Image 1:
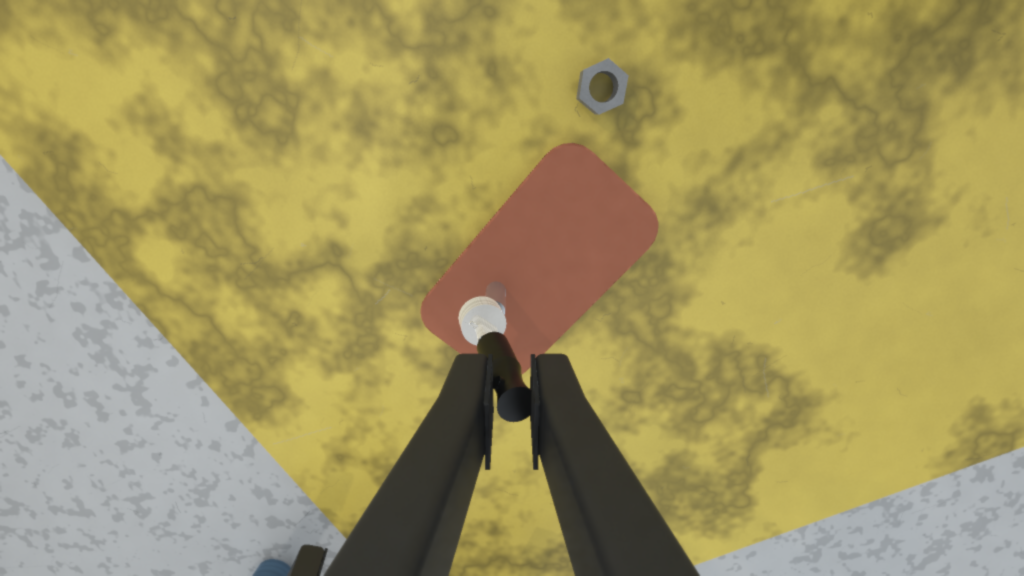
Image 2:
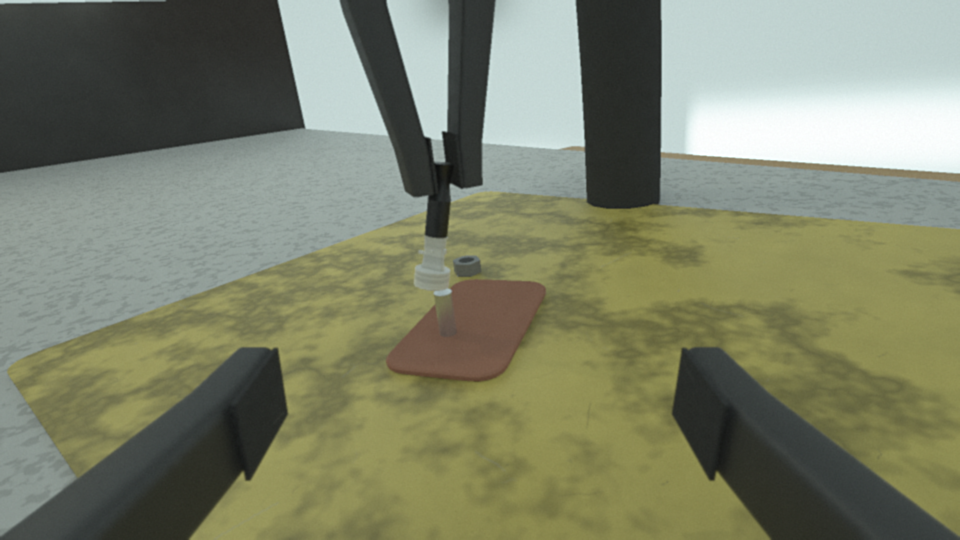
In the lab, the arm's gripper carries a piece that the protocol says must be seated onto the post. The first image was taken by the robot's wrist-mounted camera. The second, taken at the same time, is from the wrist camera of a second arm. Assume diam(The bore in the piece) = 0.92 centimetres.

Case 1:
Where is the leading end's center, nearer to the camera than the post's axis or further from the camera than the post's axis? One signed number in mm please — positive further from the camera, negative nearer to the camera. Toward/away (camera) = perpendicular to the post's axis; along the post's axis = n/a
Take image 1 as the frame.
1

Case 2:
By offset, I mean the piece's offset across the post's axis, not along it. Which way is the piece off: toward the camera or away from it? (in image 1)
Away from the camera, 1 mm.

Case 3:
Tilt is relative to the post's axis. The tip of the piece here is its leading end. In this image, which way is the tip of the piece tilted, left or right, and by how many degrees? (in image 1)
Left, 13 degrees

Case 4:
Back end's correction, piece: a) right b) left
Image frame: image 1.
b
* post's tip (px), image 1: (494, 311)
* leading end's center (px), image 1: (480, 316)
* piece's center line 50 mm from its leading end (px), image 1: (511, 390)
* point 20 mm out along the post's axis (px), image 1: (492, 334)
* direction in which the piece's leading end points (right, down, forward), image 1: [-0.23, -0.34, 0.91]
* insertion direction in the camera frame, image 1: [0.00, -0.35, 0.94]
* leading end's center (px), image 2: (431, 285)
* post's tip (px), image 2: (442, 292)
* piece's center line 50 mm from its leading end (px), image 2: (441, 177)
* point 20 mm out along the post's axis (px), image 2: (437, 252)
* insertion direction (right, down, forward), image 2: [0.10, 0.93, 0.36]
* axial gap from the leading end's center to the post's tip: 5 mm
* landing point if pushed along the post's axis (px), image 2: (432, 294)
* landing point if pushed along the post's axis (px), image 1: (481, 311)

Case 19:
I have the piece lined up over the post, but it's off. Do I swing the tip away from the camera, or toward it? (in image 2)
Away from the camera.

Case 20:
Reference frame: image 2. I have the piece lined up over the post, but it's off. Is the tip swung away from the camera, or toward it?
Toward the camera.
